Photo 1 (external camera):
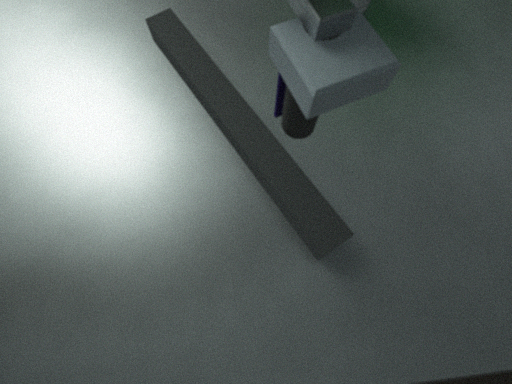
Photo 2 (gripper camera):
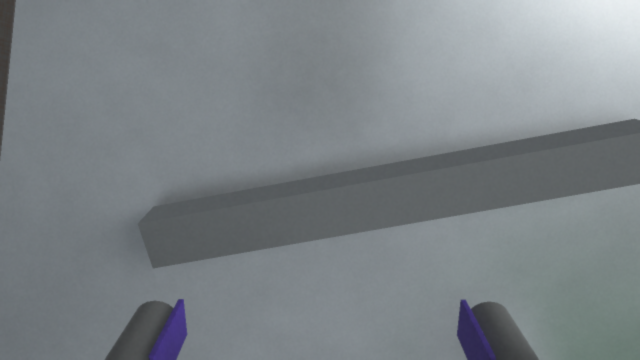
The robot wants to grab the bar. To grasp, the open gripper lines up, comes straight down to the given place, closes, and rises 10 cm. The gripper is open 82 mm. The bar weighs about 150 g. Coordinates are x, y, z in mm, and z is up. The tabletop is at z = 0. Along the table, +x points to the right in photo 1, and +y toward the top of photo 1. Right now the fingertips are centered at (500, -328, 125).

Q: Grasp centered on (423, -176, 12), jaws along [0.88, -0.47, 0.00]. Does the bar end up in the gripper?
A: No.
